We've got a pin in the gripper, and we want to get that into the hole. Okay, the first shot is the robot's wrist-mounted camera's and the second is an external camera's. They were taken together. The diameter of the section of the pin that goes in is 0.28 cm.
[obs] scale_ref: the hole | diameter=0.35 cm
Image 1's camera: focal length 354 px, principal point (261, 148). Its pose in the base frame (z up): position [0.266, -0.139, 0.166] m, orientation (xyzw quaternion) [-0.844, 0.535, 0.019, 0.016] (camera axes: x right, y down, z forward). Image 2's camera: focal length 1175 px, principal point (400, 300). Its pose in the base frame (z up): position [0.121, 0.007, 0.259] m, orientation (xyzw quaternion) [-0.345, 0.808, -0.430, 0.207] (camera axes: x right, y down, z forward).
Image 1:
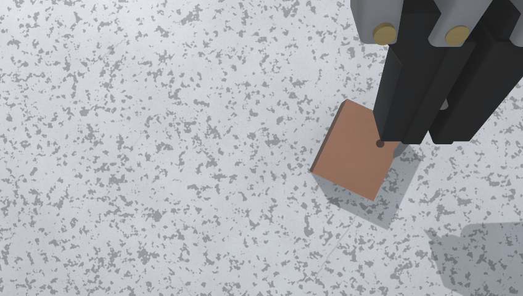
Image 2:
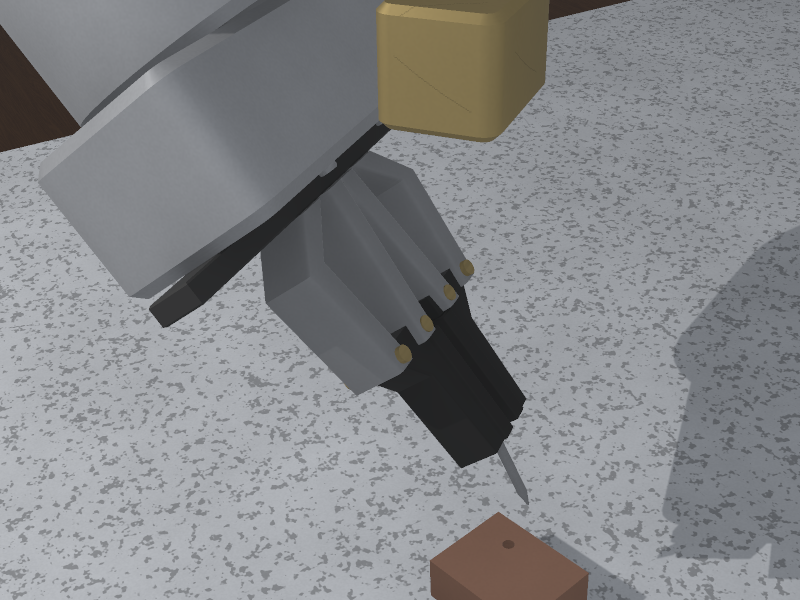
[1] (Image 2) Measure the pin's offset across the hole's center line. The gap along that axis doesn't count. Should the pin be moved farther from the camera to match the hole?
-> Yes
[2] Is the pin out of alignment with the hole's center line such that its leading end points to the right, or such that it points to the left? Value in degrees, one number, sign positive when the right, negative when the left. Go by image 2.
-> 24
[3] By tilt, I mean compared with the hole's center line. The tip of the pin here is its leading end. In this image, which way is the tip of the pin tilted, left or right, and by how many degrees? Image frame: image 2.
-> Right, 24 degrees
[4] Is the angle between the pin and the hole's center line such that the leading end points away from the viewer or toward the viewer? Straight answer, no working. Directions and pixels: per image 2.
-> Toward
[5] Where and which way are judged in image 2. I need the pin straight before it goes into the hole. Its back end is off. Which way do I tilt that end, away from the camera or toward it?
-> Toward the camera.
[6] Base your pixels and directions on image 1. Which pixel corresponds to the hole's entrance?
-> (380, 143)
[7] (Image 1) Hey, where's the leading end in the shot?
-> (393, 157)
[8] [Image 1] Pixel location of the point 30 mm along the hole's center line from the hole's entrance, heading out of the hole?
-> (405, 141)
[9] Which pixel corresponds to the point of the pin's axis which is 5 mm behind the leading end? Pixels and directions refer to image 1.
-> (397, 151)
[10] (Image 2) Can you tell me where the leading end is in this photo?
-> (528, 504)
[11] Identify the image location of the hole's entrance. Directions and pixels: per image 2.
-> (508, 544)
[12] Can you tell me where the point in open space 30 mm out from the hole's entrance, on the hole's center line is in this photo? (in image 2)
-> (509, 465)
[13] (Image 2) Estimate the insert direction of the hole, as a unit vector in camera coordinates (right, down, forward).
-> [0.04, 0.84, 0.54]
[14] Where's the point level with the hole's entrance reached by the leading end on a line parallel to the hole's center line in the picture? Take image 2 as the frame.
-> (527, 549)
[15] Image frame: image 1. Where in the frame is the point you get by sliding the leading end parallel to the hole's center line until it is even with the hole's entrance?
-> (379, 156)
